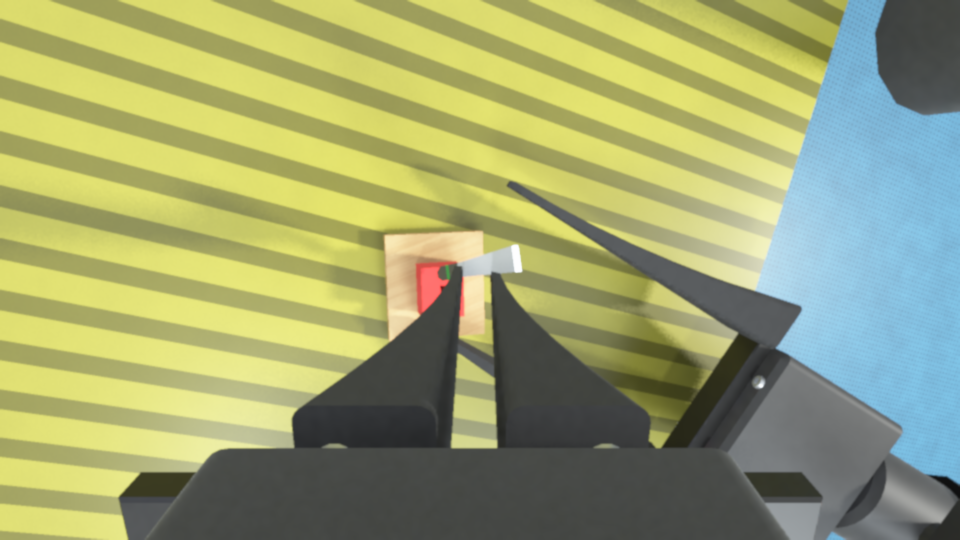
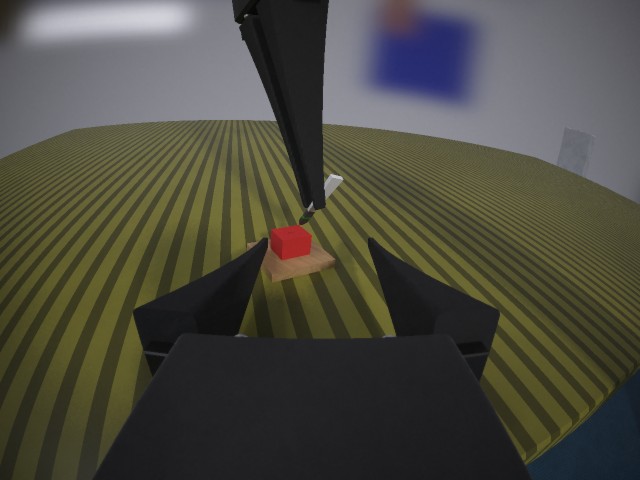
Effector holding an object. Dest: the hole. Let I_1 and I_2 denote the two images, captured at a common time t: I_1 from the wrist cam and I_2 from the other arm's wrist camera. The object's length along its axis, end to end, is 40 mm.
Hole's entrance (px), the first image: [443, 292]
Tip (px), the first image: [438, 274]
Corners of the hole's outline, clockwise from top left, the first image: [440, 285], [445, 285], [446, 299], [440, 300]
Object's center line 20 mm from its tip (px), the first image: [474, 267]
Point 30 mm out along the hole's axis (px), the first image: [462, 310]
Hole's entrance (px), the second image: [291, 232]
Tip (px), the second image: [300, 224]
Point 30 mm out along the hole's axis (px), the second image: [294, 183]
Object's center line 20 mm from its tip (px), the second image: [317, 201]
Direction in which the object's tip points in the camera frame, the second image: [-0.52, 0.61, 0.59]
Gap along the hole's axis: 3 mm
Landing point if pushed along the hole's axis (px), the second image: [300, 228]
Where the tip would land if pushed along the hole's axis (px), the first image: [436, 273]

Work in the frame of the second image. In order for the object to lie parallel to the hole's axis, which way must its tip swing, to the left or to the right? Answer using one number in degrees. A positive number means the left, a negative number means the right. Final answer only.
-25.5

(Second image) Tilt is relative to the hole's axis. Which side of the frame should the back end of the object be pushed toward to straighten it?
Left

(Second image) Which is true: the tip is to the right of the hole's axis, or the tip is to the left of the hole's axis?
Right

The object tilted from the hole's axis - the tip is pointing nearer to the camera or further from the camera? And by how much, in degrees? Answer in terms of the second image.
17.9° further

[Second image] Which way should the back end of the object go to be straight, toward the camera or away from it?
Away from the camera, by 17.9°.

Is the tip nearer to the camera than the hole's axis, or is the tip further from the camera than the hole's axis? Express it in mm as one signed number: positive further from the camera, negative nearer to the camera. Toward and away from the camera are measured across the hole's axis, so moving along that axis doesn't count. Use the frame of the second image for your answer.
+6

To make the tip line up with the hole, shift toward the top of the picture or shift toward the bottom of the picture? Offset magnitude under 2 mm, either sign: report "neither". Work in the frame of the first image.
Down

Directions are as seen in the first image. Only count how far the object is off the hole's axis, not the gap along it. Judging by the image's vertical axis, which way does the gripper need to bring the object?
Down
